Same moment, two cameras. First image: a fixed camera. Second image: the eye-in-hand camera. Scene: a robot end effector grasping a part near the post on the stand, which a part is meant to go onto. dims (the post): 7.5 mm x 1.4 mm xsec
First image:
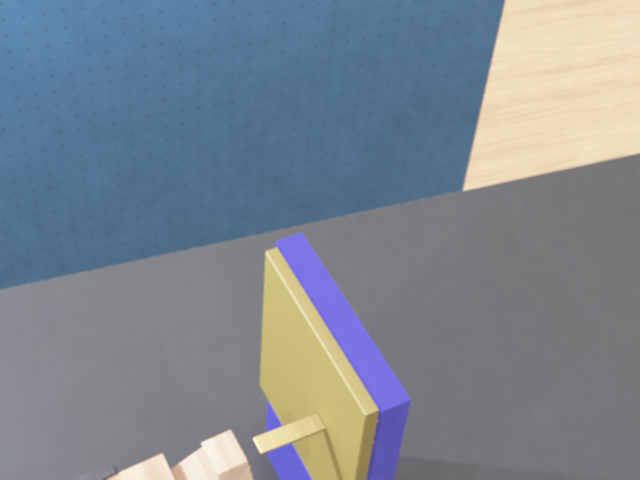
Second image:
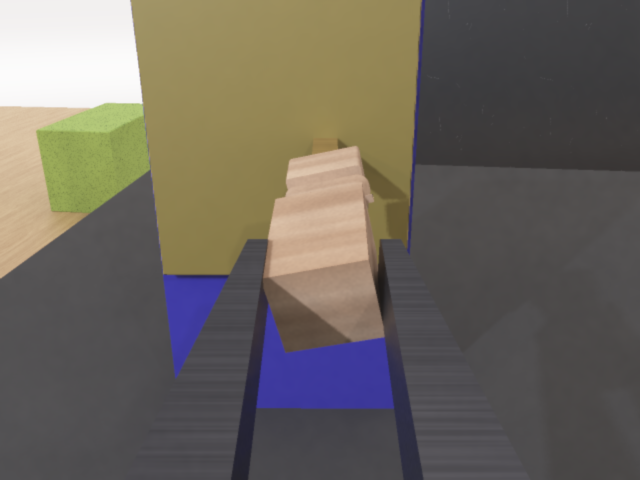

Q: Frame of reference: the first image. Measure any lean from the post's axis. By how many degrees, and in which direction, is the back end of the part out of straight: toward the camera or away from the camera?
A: 7°, away from the camera
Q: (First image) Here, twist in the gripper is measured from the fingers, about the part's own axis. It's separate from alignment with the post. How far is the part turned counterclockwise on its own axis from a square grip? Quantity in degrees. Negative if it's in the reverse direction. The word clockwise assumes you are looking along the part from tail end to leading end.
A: 13
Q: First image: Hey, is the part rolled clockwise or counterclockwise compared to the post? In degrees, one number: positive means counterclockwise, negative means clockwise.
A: 13
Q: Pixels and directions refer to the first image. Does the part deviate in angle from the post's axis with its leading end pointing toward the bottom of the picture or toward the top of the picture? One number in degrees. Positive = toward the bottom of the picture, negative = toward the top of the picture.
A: -3
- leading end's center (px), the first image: [242, 455]
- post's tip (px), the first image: [257, 446]
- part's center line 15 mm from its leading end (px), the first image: [206, 471]
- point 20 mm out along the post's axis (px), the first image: [209, 464]
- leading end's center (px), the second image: [328, 173]
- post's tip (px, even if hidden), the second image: [324, 164]
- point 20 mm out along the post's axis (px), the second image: [324, 187]
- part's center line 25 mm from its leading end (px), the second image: [327, 219]
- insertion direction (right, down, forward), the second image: [0.01, -0.39, 0.92]
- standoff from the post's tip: 7 mm
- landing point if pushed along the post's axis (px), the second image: [328, 166]
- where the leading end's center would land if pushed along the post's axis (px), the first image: [258, 449]
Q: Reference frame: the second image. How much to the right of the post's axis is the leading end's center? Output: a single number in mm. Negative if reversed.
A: 1
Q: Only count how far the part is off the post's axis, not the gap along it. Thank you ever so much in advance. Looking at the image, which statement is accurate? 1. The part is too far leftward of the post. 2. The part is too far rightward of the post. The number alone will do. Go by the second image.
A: 2
